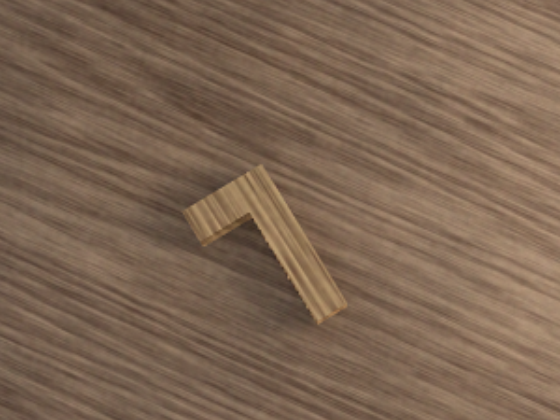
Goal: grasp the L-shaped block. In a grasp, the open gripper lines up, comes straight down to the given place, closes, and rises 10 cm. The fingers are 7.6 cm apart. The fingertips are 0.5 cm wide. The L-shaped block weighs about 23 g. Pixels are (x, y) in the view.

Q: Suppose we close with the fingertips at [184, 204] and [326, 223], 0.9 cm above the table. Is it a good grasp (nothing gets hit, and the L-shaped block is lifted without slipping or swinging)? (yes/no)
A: no
